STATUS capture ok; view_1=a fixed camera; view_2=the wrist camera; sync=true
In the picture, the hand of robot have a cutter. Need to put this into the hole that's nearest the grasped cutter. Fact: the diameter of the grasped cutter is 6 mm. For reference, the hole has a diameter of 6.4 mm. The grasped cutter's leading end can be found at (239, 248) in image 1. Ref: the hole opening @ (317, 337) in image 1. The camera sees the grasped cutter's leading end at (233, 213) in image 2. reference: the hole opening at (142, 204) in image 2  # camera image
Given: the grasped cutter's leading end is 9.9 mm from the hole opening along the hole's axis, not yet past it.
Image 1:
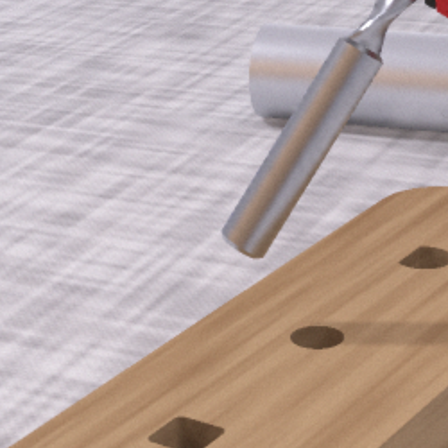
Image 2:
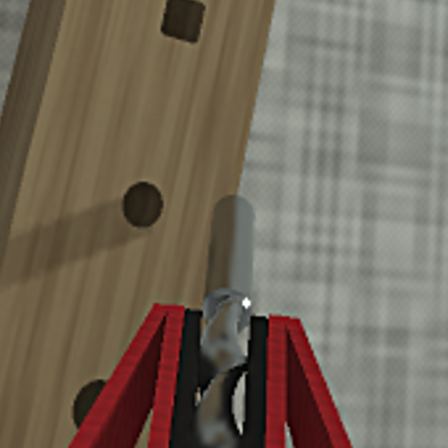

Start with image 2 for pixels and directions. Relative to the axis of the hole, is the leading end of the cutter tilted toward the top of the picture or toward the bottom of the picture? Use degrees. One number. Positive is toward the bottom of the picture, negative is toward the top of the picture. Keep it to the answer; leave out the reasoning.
-24
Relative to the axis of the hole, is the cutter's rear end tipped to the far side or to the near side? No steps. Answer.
near side
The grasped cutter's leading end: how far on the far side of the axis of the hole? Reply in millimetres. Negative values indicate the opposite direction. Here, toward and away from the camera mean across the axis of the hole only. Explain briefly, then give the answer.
Image 2: leading end at (233, 213), hole at (142, 204)
Image 1: leading end at (239, 248), hole at (317, 337)
Let g be the gap along the axis, d the offset away from image 2's camera, and s the offset downward in image 2
s ≈ -0.8 mm
In image 2 it looks 12.7 mm out along the axis: 0.4 g + 0.92 d = 12.7
In image 1 it looks 10.5 mm out along the axis: 0.9 g + 0.19 d + 0.38 s = 10.5
Solving: g = 10.0 mm, d = 9.5 mm
=> 9.5
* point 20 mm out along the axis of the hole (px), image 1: (313, 177)
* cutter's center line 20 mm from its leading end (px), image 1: (327, 105)
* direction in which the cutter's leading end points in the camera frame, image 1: [-0.51, 0.85, 0.10]
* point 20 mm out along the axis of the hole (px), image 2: (203, 215)
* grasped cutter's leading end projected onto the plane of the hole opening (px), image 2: (202, 208)
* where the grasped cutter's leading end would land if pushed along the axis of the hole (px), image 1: (242, 324)
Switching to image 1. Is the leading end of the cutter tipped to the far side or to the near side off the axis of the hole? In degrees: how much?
12° to the near side
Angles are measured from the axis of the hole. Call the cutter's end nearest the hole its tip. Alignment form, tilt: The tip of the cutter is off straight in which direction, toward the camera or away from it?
The tip is off straight by 12° toward the camera.
